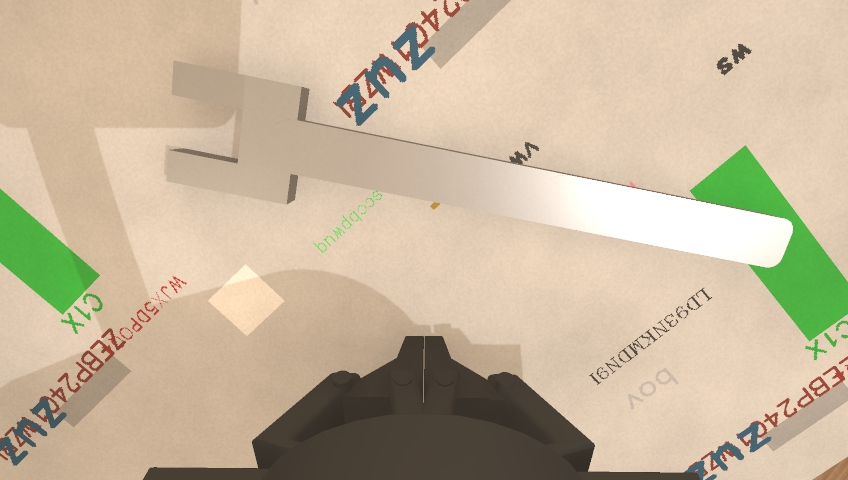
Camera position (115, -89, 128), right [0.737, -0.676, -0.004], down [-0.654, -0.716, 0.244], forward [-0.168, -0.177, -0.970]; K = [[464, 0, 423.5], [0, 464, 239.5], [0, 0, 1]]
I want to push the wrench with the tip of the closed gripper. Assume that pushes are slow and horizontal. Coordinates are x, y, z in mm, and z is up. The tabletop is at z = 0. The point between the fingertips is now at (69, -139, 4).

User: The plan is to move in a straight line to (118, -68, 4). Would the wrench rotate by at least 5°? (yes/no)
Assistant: yes
